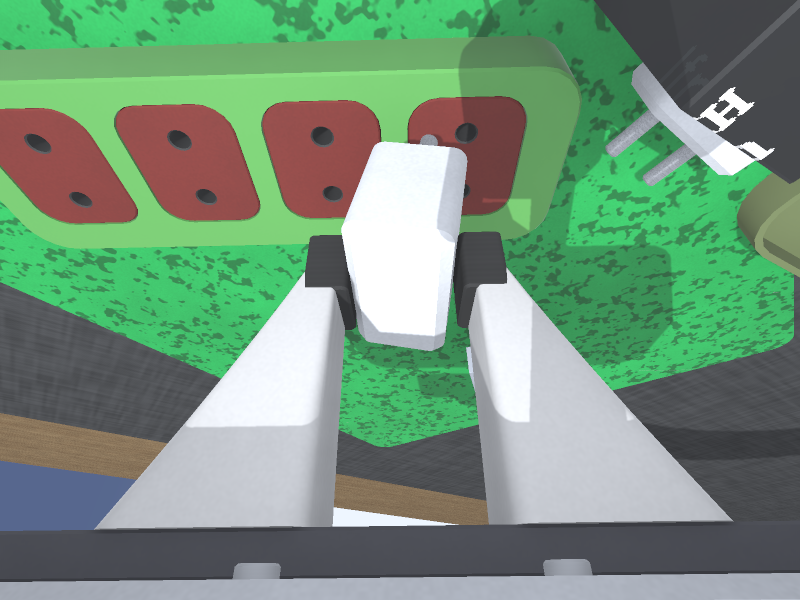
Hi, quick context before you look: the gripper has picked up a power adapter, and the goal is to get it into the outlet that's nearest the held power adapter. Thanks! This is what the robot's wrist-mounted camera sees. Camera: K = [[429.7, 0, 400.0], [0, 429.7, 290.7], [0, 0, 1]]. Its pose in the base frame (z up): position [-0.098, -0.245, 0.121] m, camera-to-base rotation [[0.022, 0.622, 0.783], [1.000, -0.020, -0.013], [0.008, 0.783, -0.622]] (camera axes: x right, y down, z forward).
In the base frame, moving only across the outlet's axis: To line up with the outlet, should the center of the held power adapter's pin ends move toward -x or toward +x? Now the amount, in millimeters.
+x, 1.9 mm

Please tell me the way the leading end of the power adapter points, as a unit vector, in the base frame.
[0.01, 0.19, -0.98]

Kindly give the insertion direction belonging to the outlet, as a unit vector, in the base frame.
[0.00, 0.00, -1.00]

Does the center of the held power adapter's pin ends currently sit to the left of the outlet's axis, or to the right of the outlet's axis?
left

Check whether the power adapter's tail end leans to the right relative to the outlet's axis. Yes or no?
no

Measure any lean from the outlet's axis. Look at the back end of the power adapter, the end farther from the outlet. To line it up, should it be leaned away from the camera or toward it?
Away

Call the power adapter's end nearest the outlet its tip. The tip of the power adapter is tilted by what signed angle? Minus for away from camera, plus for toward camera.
-2°

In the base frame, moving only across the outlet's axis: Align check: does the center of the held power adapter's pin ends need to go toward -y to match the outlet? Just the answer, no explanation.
no

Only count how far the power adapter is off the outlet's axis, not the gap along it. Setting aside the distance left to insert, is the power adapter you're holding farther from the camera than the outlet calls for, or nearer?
Nearer

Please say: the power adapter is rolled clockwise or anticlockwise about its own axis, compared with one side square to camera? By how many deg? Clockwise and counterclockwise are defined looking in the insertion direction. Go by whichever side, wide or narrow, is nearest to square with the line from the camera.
anticlockwise, 10°
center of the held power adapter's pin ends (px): (428, 172)
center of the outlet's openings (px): (463, 164)
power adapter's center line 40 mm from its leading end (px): (401, 285)
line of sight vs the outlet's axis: 36°
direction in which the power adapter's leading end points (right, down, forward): [0.18, -0.77, 0.61]
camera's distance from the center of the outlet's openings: 12.7 cm
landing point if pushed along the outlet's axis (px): (427, 159)
